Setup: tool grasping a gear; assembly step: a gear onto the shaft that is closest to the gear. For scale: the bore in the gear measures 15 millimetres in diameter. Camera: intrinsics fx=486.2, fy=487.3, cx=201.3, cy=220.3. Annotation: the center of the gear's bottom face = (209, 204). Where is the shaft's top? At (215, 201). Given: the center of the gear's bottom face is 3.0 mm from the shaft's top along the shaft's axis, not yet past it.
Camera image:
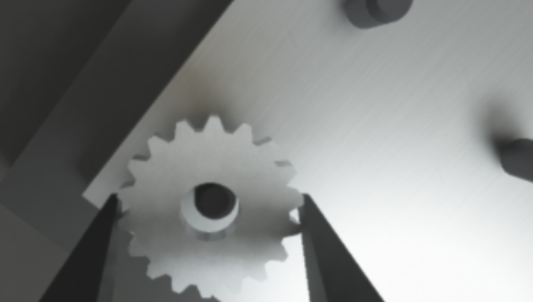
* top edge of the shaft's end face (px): (215, 187)
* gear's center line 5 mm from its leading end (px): (210, 209)
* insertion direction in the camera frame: [0.00, -0.29, 0.96]
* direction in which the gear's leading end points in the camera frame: [0.00, -0.29, 0.96]
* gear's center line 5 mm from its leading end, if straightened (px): (210, 209)
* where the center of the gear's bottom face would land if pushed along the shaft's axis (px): (209, 201)

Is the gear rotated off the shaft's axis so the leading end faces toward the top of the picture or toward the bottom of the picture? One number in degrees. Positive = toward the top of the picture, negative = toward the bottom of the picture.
0
